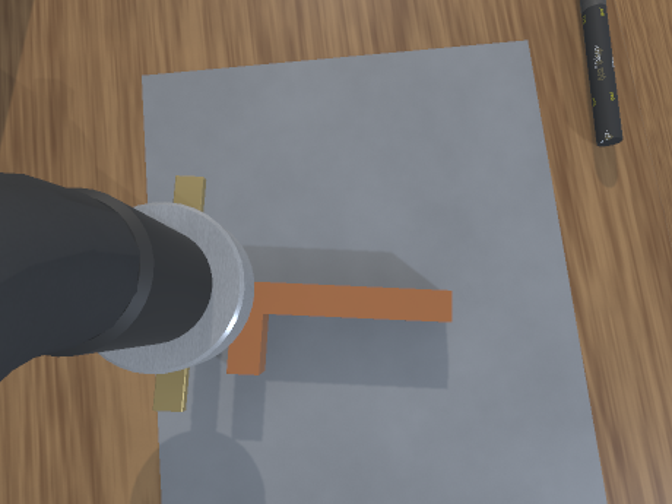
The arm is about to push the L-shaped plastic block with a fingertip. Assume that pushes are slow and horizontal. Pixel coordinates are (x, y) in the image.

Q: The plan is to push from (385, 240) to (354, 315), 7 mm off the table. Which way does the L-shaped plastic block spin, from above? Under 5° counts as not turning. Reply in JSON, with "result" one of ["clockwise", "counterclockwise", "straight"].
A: {"result": "clockwise"}

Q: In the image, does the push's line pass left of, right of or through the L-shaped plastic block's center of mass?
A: Right of it
